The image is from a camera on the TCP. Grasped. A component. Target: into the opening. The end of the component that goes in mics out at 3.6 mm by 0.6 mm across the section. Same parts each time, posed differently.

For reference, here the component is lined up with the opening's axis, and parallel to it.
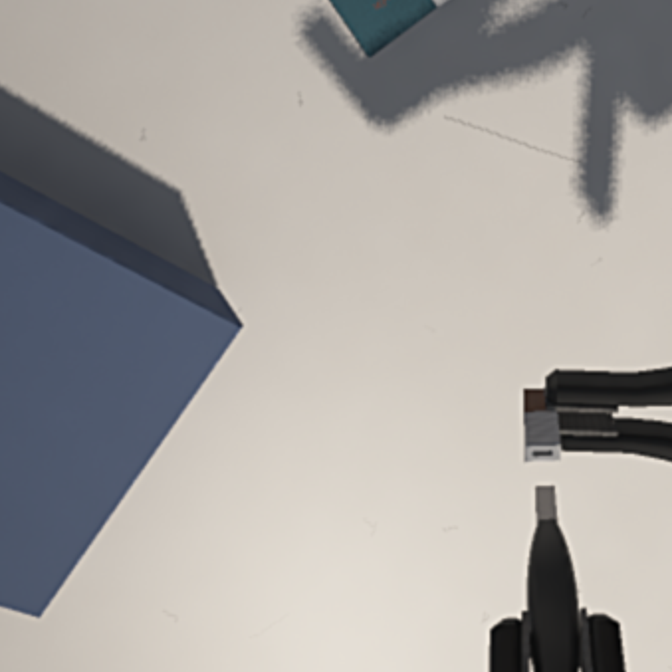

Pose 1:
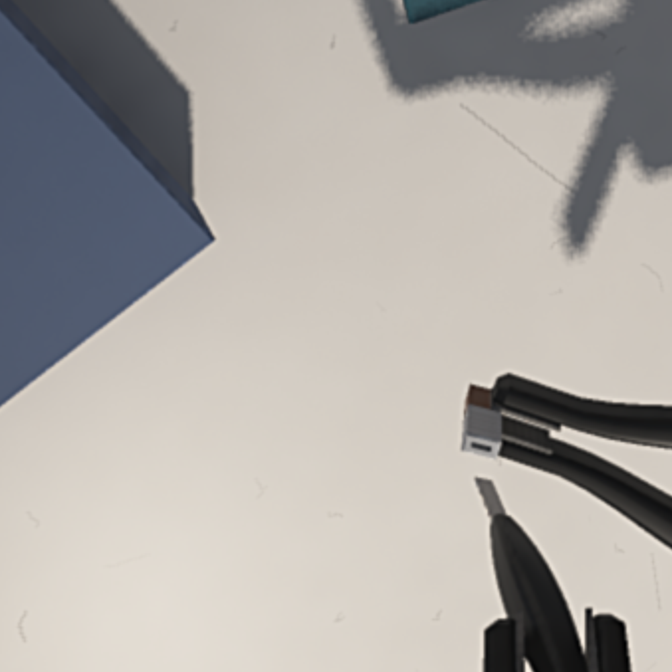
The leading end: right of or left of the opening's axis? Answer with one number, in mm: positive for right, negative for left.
+1
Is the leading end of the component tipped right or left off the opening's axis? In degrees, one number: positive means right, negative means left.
-15
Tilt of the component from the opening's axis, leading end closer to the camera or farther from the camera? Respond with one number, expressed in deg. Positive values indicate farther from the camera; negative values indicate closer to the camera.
-6
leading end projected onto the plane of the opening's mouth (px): x=484, y=451

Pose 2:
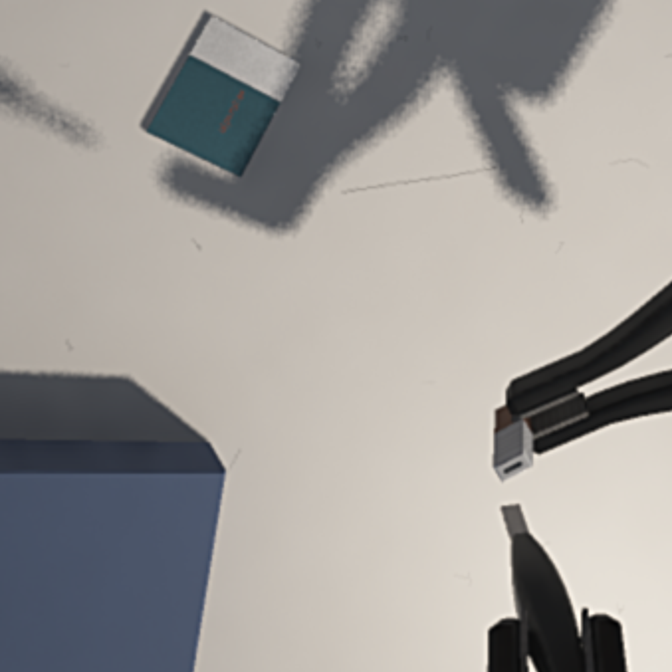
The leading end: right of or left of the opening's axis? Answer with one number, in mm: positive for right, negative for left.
-1
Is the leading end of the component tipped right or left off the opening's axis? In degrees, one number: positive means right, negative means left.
-9
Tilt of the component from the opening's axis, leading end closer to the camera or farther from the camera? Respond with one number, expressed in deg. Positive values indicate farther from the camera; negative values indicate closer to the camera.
+5
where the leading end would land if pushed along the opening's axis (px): x=510, y=463
